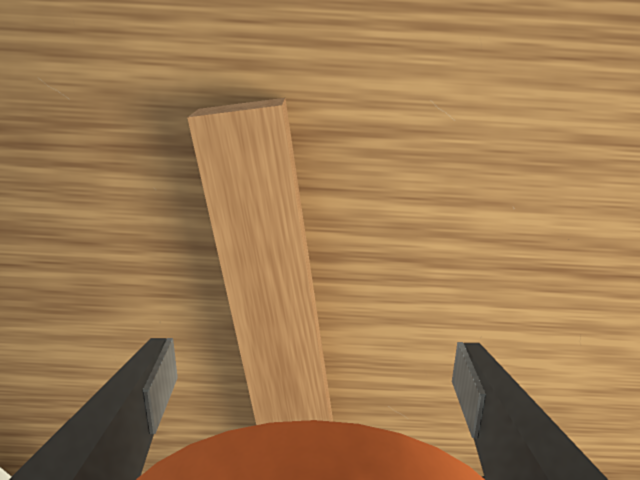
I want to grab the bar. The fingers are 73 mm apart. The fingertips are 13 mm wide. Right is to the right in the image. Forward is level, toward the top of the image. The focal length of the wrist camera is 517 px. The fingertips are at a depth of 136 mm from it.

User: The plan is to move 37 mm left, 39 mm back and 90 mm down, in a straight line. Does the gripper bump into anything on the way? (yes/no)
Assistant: no

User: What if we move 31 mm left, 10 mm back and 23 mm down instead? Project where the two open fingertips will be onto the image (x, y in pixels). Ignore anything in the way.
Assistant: (97, 339) and (332, 342)

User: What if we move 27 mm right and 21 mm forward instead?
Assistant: (276, 286) and (573, 291)

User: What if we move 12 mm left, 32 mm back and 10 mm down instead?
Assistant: (155, 426) and (395, 429)

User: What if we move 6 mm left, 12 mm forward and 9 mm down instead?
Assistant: (158, 300) and (429, 304)

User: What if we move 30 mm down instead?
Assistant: (200, 300) and (431, 303)
